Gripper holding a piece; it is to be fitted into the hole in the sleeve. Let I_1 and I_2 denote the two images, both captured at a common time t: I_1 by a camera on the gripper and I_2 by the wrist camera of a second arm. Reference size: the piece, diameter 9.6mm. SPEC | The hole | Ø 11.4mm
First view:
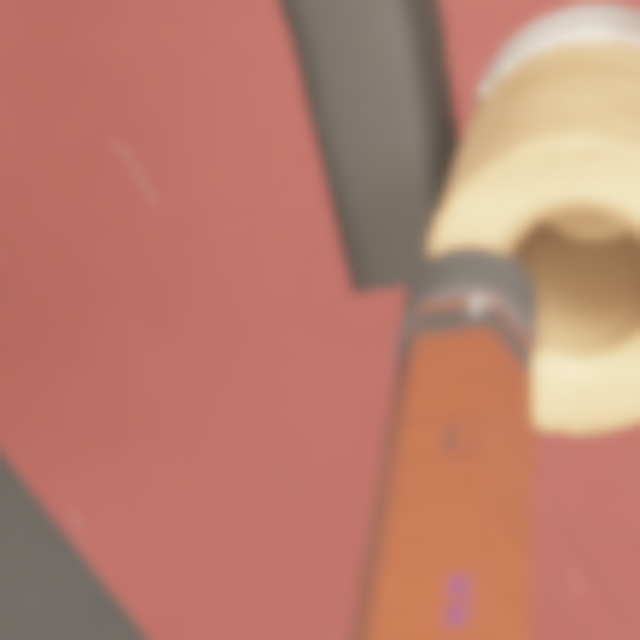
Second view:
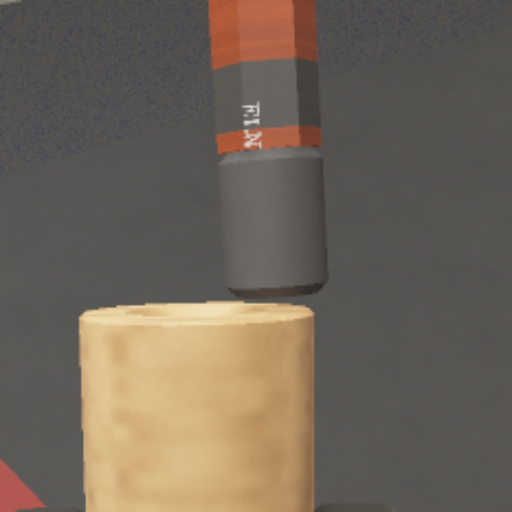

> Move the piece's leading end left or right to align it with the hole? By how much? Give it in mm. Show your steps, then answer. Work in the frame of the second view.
Leading end at x=277, y=294, hole at x=196, y=310
Gap along the axis ≈ 1.4 mm
Pushed straight in, it lands at x=277, y=309
Its miss has a component of 81.6 px right
Scale that way ≈ 10.61 px/mm
Offset = 81.6 / 10.61 = 7.7 mm
Answer: Left, 7.7 mm
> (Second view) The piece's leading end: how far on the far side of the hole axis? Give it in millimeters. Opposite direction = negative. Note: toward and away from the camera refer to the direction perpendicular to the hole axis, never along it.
0.0
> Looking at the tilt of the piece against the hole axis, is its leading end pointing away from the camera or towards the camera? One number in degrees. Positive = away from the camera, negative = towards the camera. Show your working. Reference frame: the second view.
Leading end at x=277, y=294
20 mm back along its center line: x=265, y=75
If it were straight, that would be at x=275, y=75
The difference has a component of 0.4 px towards the camera
At about 1.48 px/mm, that's 0.4 / 1.48 = 0.3 mm
Its tail end leans asin(0.3 / 20) = 1° that way, so its leading end points away from the camera
Answer: 1
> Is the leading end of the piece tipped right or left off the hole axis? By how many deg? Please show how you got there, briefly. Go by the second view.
Leading end at x=277, y=294
20 mm back along its center line: x=265, y=75
If it were straight, that would be at x=275, y=75
The difference has a component of 10.4 px left
At about 11.0 px/mm, that's 10.4 / 11.0 = 0.9 mm
Its tail end leans asin(0.9 / 20) = 3° that way, so its leading end points right
Answer: Right, 3°
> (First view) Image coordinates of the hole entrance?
x=578, y=289
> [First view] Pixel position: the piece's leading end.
x=470, y=303
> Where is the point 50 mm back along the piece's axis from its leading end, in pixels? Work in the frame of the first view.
x=447, y=551
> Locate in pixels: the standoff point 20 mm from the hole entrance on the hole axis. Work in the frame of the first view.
x=567, y=377
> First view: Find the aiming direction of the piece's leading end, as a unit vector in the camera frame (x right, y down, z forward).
[0.08, -0.32, 0.94]
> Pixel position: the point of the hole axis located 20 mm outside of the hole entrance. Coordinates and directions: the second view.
x=192, y=93
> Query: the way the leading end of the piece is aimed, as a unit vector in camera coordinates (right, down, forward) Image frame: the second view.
[0.07, 0.98, 0.16]
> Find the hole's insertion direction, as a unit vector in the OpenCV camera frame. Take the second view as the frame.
[0.02, 0.99, 0.15]
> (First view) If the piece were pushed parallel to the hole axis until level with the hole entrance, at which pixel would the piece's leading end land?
x=472, y=298
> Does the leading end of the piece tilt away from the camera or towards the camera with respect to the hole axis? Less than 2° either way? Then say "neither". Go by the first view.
neither
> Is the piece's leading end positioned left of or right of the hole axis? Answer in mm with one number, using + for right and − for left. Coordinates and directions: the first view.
-7.4
